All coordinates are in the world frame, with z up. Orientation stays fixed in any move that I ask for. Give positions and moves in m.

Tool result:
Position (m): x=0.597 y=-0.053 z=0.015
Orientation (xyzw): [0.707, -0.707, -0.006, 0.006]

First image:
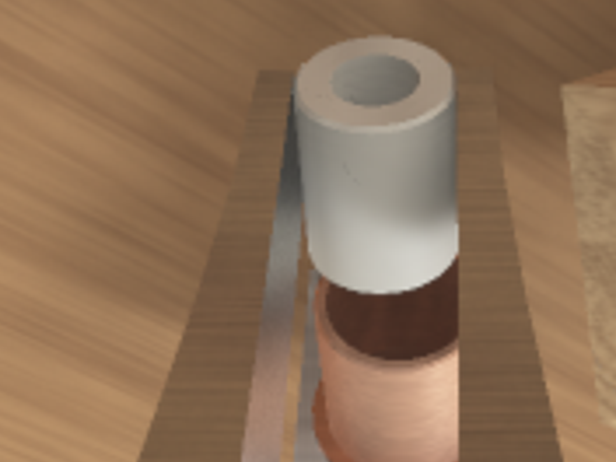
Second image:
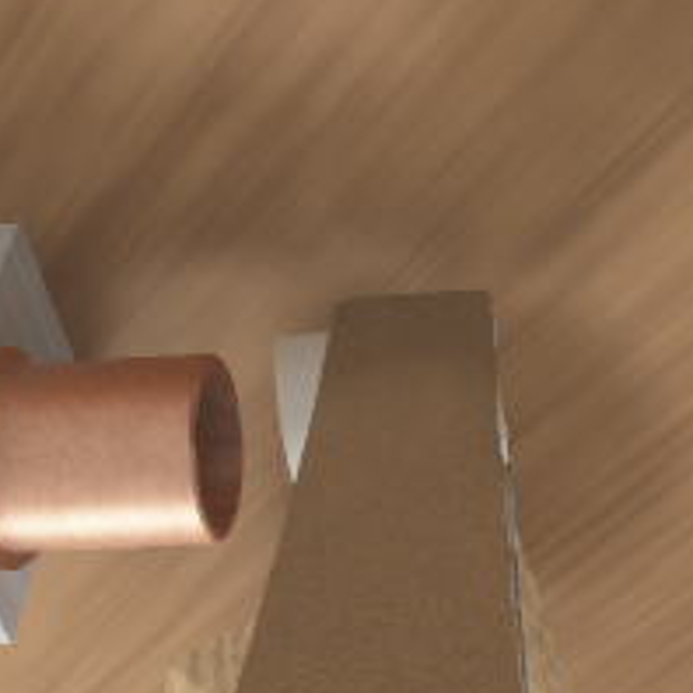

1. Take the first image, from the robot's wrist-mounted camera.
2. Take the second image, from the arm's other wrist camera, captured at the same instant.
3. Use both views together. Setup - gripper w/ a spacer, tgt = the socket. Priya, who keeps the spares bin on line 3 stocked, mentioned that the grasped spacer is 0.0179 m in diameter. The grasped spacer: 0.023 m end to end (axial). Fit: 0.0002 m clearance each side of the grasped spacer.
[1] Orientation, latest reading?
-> [0.707, -0.707, -0.006, 0.006]
